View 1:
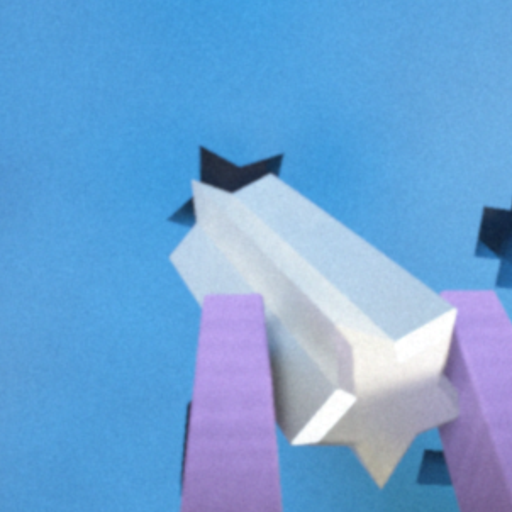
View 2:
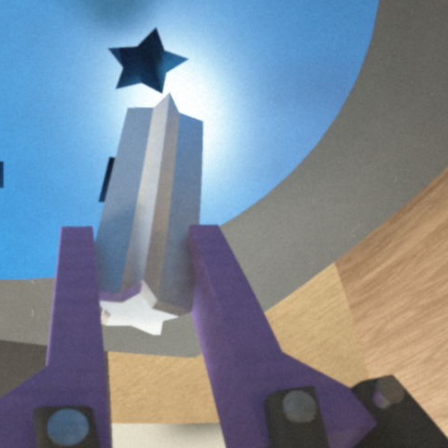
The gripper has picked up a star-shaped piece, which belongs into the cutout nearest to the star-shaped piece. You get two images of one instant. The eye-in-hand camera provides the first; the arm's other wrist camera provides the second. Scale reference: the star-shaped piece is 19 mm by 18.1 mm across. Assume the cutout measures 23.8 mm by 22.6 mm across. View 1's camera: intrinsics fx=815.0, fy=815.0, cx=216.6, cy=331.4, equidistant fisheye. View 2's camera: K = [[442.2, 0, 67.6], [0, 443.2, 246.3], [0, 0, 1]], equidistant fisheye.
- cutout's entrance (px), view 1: [235, 205]
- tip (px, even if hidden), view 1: [230, 228]
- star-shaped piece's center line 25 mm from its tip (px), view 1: [287, 288]
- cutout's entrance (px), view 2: [146, 64]
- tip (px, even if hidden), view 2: [164, 120]
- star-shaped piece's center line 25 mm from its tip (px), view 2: [154, 192]
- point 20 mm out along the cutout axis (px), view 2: [158, 107]
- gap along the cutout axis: 22.7 mm
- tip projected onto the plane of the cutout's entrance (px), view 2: [150, 70]
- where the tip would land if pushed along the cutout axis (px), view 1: [227, 193]

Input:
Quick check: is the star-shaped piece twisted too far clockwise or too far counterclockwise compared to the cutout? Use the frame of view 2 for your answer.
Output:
counterclockwise

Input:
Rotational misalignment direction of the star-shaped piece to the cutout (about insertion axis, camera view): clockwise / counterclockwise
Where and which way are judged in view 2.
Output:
counterclockwise

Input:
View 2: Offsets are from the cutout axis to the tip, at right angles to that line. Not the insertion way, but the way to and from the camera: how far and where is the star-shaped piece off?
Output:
2.5 mm too far from the camera

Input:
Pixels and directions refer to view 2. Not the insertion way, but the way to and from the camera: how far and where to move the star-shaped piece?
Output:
2.5 mm closer to the camera

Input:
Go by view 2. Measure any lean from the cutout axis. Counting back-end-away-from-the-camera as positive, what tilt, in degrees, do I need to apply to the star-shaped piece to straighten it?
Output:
6 degrees

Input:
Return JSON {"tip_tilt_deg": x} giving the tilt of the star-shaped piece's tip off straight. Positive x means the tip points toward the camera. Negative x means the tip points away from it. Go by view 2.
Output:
{"tip_tilt_deg": -6}

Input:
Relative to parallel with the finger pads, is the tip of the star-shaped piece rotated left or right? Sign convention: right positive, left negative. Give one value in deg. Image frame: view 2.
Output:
14

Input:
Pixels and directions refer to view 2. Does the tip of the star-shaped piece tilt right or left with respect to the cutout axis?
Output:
right

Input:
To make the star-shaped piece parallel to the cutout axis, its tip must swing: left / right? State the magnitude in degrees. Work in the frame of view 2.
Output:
13° left

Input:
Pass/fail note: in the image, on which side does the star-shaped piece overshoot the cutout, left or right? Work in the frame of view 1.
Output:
Left

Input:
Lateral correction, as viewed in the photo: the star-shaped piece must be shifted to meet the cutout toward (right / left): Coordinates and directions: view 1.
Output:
Right
